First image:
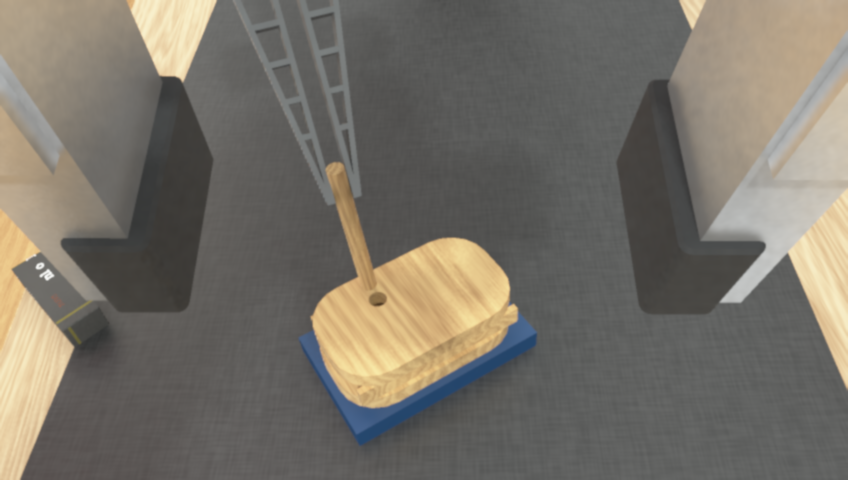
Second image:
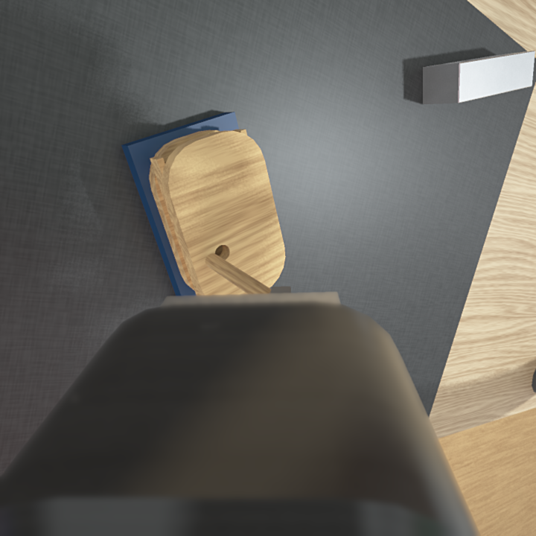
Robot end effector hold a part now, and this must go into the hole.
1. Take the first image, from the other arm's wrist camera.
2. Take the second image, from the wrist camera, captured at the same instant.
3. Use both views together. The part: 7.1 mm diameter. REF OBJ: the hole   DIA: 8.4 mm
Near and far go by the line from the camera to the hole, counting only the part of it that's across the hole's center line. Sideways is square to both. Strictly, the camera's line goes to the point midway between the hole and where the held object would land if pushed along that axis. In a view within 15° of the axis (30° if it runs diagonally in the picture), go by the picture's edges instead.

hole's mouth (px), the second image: (222, 252)
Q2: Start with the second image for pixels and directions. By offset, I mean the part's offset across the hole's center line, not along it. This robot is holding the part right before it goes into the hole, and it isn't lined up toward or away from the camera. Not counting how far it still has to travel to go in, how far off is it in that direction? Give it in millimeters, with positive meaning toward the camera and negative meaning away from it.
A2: +5.0 mm
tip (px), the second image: (211, 260)
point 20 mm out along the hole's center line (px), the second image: (242, 262)
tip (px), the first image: (369, 284)
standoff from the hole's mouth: 2.6 mm
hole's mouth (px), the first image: (377, 299)
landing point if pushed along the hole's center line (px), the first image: (369, 288)
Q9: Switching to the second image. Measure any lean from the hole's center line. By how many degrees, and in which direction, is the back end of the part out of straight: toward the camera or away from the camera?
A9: 2.0°, away from the camera
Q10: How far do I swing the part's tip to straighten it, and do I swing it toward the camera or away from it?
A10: 2.0°, away from the camera
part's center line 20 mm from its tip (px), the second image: (231, 273)
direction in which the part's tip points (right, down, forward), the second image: [-0.55, -0.31, 0.78]
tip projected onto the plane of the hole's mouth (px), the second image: (209, 259)
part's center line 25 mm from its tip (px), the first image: (358, 247)
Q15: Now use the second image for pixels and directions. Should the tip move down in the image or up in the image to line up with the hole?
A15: up
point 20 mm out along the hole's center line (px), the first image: (372, 269)
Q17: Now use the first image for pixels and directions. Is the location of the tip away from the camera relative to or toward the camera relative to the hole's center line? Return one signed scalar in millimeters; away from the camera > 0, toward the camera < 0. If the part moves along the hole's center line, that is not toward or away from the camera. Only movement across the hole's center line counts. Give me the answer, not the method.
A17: 7.1
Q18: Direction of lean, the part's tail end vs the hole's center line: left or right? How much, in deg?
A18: 3.4° left
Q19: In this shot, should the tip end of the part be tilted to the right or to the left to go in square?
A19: It should be tilted to the left.
